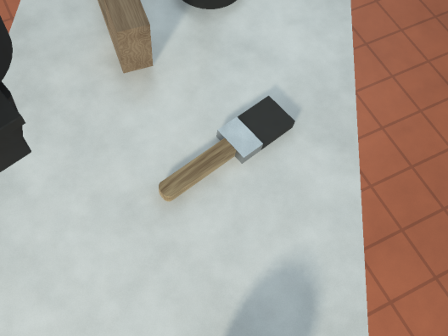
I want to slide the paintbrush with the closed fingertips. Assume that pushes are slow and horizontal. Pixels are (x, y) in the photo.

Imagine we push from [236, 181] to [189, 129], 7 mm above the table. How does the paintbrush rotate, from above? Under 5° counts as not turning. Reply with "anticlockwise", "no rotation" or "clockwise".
clockwise
